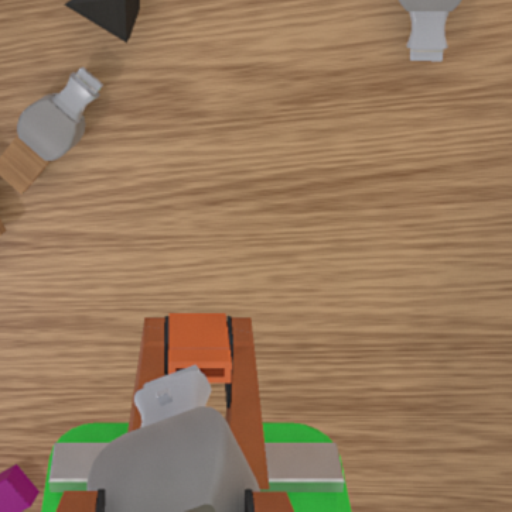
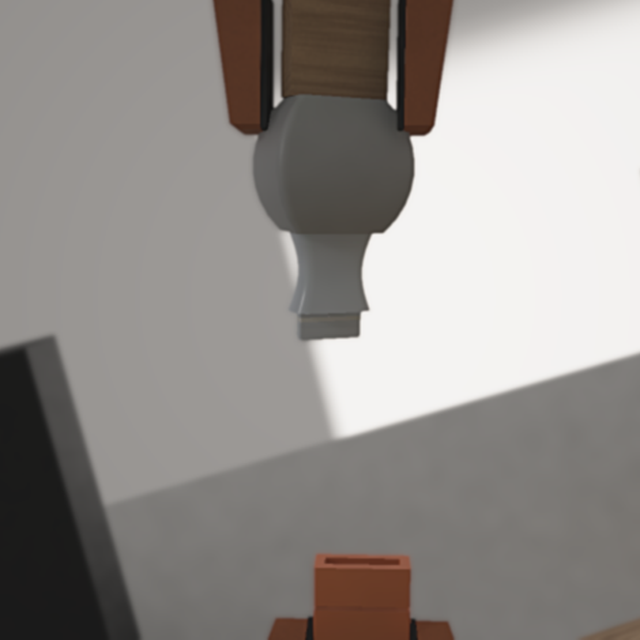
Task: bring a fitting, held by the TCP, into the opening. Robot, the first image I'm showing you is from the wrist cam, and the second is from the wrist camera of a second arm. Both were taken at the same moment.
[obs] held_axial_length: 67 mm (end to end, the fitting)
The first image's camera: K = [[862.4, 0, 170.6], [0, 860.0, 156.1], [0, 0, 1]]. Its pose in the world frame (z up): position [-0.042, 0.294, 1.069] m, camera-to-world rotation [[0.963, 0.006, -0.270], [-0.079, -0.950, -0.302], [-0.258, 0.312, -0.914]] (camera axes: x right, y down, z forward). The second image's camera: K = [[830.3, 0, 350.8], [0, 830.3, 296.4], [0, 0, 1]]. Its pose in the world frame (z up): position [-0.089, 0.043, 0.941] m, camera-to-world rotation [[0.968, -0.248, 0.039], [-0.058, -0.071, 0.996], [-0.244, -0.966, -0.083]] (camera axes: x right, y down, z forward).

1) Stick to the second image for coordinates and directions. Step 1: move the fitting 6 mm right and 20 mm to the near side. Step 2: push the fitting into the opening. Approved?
Not yet. Tilt the fitting's tail end 4° to the far side, pivoting on its leading end. Twist it 24° clockwise, as seen from its tail end. Then make that move, and push it straight in.
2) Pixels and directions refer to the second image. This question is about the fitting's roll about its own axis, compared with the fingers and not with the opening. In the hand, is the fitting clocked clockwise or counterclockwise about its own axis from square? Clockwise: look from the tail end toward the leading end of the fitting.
Counterclockwise
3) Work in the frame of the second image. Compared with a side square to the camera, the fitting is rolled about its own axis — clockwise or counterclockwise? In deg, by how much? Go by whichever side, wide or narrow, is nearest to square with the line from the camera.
Counterclockwise, 21°
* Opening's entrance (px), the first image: (200, 372)
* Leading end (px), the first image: (172, 378)
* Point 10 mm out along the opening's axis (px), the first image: (201, 395)
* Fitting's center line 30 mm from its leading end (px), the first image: (174, 482)
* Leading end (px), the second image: (328, 338)
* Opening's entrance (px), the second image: (362, 561)
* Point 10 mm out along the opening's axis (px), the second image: (363, 502)
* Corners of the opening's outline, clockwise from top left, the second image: (325, 557), (399, 558), (400, 565), (324, 563)
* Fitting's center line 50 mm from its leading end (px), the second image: (335, 63)
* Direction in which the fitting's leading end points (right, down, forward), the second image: [-0.03, 0.99, 0.14]
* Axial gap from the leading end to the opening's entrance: 35 mm
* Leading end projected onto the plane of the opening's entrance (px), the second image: (327, 519)
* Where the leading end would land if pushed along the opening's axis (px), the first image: (172, 300)
